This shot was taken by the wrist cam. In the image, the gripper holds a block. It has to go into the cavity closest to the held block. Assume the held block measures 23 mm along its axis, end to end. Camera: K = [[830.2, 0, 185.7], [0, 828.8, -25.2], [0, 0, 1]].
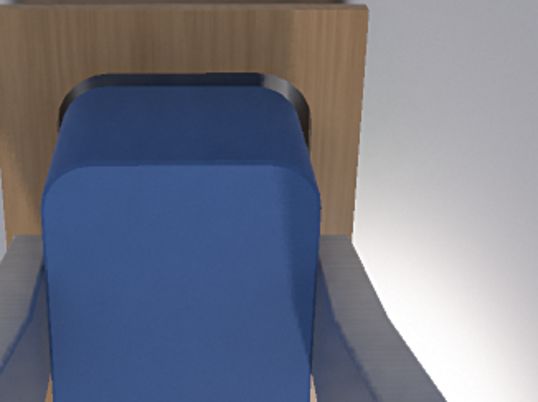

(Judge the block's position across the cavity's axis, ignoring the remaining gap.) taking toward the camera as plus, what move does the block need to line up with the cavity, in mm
-1.6 mm
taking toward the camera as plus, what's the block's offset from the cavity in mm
+1.6 mm
